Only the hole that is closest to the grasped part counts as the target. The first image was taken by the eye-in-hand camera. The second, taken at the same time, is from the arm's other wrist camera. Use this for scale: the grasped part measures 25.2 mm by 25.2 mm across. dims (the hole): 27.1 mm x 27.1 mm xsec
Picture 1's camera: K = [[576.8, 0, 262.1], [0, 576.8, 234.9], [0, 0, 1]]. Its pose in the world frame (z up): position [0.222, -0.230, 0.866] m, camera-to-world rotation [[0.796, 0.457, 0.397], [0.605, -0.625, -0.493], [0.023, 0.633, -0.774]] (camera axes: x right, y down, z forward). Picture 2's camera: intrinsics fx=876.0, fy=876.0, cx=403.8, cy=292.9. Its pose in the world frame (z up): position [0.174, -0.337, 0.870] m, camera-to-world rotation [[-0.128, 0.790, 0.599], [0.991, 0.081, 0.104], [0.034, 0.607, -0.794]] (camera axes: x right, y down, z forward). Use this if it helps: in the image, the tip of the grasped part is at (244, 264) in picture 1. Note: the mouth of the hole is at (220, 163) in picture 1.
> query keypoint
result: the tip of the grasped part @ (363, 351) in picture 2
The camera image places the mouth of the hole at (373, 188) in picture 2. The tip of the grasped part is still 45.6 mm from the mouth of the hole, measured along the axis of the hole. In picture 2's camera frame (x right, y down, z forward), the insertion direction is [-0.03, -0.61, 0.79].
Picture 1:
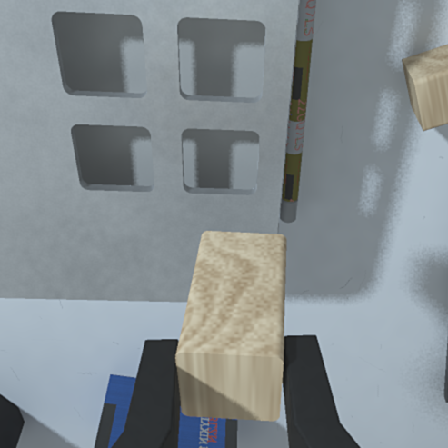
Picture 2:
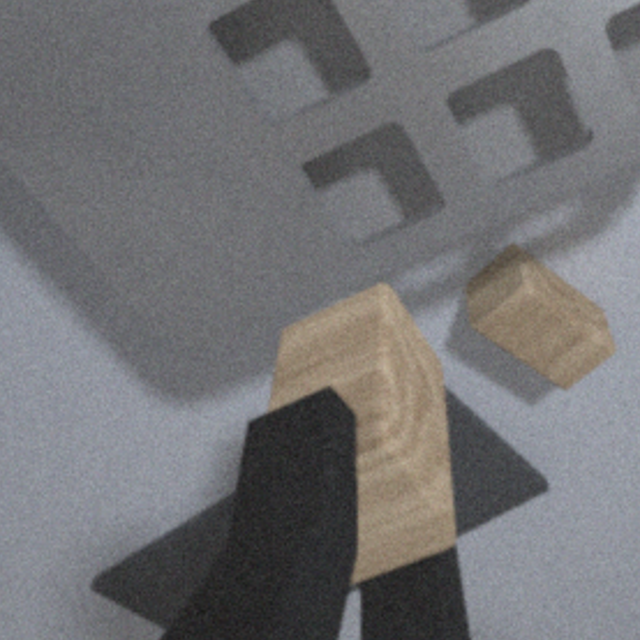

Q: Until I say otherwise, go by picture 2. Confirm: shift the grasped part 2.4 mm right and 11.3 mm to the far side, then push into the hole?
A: No. That move goes the wrong way. Swing the grasped part's rear end 4.1° to the far side, pivoting on its leading end. Move the grasped part 2.4 mm right and 11.3 mm to the near side. Then guide it straight in.

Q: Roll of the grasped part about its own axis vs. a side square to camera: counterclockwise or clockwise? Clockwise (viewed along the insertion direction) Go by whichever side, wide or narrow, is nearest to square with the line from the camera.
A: Counterclockwise
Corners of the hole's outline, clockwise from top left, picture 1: (181, 128), (260, 131), (256, 195), (183, 193)
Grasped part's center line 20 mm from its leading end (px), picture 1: (238, 312)
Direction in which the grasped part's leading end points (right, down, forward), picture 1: [0.05, -0.62, 0.78]
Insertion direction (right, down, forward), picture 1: [-0.02, -0.63, 0.77]
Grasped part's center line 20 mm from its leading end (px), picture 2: (359, 416)
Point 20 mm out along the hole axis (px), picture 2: (374, 235)
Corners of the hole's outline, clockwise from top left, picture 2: (294, 167), (398, 117), (449, 208), (351, 251)
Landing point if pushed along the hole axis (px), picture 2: (363, 228)
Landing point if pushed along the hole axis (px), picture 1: (244, 181)
